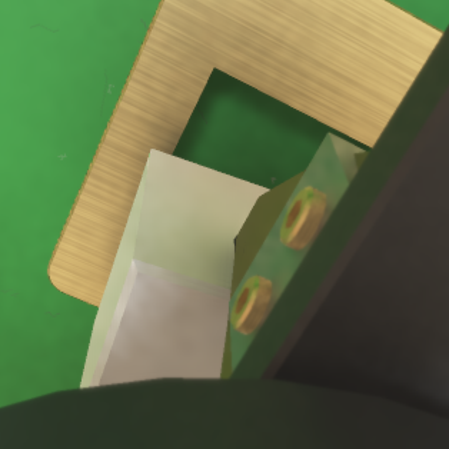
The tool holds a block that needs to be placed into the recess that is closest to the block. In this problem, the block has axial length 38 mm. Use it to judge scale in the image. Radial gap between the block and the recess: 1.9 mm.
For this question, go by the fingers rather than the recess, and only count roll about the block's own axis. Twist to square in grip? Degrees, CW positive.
+7°
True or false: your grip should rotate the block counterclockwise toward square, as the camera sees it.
False
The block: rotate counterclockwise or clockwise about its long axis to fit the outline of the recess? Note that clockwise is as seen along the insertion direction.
clockwise
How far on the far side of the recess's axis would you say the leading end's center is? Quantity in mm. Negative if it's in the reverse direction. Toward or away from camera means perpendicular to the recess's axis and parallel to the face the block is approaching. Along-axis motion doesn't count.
+5.4
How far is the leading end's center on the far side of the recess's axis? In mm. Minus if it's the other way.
+5.4
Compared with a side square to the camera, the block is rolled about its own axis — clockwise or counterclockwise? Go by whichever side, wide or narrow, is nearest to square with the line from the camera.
clockwise
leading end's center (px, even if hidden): (214, 268)
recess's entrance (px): (262, 216)
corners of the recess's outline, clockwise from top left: (214, 67), (413, 168), (301, 337), (120, 260)
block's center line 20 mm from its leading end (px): (216, 332)
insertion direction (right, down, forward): [0.00, -0.56, 0.83]
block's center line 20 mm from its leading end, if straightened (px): (216, 333)
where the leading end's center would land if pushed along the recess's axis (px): (214, 250)
